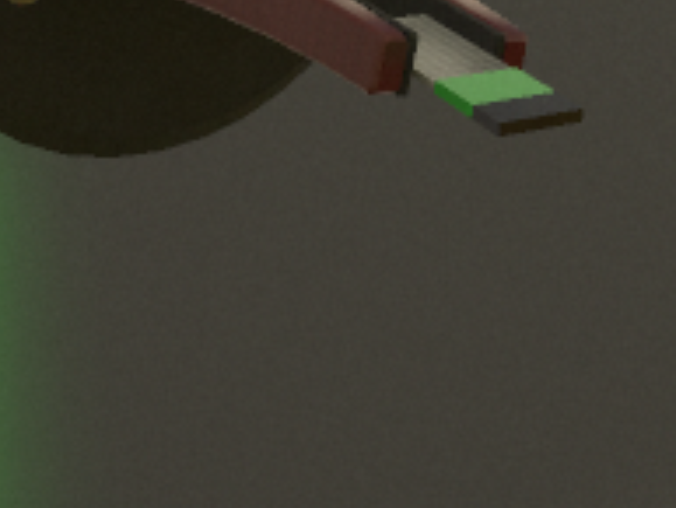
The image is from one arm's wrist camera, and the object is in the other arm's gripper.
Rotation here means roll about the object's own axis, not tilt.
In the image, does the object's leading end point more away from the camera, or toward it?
Toward
